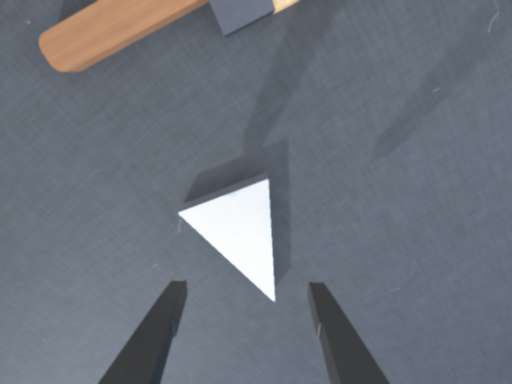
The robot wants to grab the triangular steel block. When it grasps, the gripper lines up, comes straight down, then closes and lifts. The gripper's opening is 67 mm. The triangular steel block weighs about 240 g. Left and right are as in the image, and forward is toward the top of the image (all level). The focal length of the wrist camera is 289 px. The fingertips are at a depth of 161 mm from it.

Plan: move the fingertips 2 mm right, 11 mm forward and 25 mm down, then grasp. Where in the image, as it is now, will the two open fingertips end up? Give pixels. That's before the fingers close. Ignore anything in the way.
(196, 244) and (304, 246)

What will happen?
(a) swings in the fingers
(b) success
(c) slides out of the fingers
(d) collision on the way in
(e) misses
e

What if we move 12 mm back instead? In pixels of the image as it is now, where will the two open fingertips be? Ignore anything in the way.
(188, 303) and (305, 305)

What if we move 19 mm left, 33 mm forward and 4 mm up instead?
(140, 240) and (275, 242)

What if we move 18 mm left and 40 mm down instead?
(173, 246) and (271, 247)

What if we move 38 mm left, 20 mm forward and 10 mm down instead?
(119, 246) and (240, 247)

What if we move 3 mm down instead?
(188, 282) and (306, 284)
